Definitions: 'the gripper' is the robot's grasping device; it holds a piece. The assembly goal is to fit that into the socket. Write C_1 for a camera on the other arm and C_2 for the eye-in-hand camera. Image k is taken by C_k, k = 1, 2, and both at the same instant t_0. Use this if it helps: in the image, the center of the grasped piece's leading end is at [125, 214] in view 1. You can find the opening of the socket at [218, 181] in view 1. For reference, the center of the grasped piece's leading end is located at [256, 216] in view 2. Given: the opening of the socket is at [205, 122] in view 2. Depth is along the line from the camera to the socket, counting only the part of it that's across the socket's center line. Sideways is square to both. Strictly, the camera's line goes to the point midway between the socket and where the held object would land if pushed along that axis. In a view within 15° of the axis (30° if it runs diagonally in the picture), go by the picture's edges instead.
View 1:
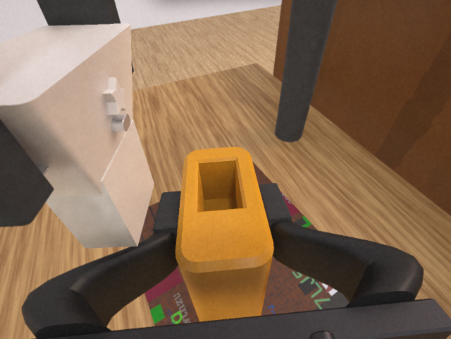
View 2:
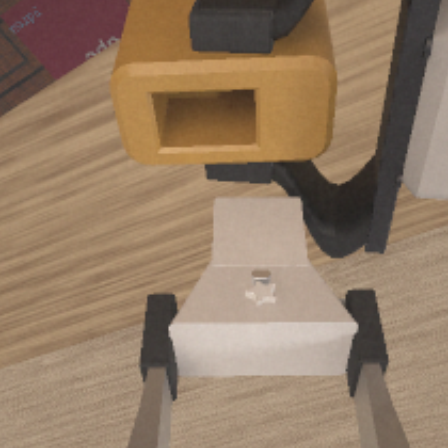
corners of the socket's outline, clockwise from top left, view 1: [198, 161], [235, 158], [243, 206], [197, 210]
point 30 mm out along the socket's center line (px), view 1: [211, 100]
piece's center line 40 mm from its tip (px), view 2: [261, 328]
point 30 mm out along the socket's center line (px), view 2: [199, 207]
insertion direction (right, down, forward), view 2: [0.02, -0.81, 0.59]
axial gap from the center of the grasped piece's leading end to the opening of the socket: 0.5 mm
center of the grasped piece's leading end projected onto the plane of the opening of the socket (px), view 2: [256, 215]
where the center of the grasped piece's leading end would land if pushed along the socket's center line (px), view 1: [125, 215]
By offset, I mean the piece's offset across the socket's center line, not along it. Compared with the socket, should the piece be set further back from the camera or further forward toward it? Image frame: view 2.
Further forward
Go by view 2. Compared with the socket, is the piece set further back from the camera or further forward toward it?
Further back
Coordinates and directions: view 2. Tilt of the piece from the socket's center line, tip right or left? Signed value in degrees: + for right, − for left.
-1
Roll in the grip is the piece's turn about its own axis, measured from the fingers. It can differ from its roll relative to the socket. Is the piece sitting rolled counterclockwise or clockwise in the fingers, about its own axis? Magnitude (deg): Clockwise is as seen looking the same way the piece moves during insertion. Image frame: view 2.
clockwise, 1°
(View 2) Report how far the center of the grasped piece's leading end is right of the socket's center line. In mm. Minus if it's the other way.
13.8
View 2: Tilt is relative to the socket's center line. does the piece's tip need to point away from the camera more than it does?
no
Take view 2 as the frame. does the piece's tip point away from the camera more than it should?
yes
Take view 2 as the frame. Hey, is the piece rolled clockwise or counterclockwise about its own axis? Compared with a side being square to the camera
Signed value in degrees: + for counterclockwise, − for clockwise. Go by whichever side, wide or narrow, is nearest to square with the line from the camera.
-3
